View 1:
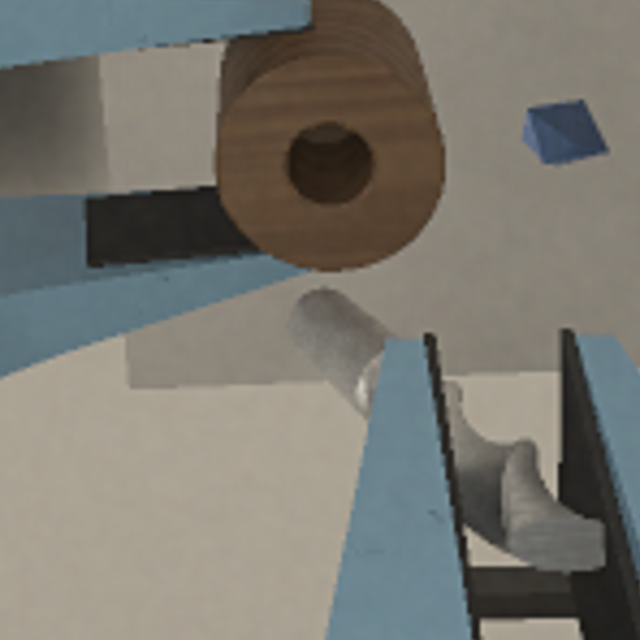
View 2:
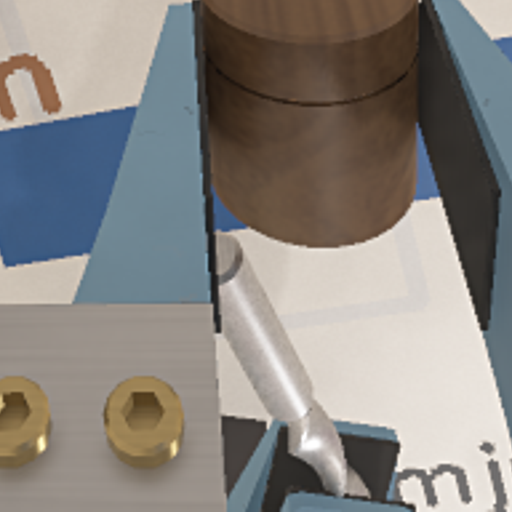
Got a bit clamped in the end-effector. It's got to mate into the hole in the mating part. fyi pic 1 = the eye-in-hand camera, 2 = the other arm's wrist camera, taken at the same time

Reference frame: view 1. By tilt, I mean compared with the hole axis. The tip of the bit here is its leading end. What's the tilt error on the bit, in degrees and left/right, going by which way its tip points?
11° left
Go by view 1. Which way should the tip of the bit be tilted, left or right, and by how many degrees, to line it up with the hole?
Right, 11 degrees
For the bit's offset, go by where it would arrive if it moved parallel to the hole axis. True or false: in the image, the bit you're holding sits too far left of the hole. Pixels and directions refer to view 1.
True
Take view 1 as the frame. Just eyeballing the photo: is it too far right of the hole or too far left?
It's too far left.
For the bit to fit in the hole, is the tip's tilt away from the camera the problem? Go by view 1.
Yes
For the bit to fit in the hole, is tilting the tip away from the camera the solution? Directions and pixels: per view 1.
No
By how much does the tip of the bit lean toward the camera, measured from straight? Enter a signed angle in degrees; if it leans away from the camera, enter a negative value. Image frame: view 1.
-16°
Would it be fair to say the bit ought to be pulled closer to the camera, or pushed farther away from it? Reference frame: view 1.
pulled
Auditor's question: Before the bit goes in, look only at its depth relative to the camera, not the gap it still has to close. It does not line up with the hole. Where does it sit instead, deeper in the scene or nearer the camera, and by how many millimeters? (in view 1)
Deeper in the scene, 11.7 mm
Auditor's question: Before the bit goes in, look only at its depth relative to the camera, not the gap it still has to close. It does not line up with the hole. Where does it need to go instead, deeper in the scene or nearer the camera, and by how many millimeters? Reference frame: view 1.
Nearer the camera, 11.7 mm
